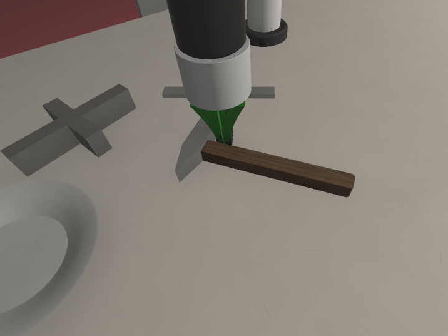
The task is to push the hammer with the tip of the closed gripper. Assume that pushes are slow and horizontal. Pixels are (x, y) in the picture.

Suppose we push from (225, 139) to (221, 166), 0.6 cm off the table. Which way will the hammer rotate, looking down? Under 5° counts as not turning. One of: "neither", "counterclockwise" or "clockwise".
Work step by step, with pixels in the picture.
In the picture, it goes mostly down.
The center of mass is at (206, 147).
The push's line passes right of the center of mass.
Pushing down, right of the center of mass, turns it clockwise.
Answer: clockwise
